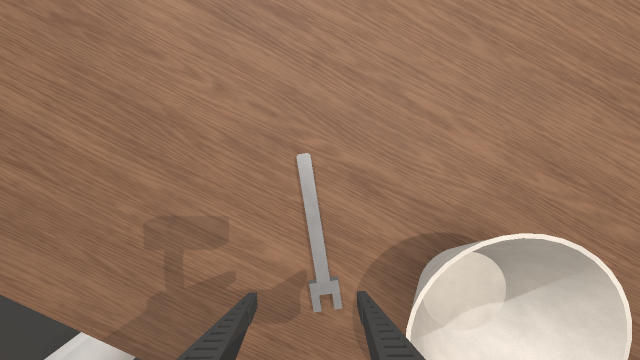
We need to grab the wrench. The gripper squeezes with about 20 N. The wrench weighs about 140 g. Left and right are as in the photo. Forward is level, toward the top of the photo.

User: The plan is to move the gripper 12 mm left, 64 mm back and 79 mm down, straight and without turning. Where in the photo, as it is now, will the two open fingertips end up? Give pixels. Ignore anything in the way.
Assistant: (267, 314) and (331, 313)

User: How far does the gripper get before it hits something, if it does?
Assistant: All the way

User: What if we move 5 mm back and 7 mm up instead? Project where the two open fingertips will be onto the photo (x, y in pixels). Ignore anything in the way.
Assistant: (254, 314) and (358, 313)

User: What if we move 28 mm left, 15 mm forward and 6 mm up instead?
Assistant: (207, 282) and (312, 281)

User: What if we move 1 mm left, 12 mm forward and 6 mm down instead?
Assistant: (258, 276) and (354, 274)

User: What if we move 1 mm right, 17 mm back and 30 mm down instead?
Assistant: (269, 298) and (351, 297)

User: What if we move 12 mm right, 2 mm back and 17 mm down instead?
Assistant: (281, 287) and (370, 286)

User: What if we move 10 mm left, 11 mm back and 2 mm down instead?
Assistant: (243, 313) and (341, 312)

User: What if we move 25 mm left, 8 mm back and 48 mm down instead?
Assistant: (241, 274) and (317, 273)

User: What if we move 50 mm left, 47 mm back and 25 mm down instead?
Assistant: (200, 340) and (283, 339)
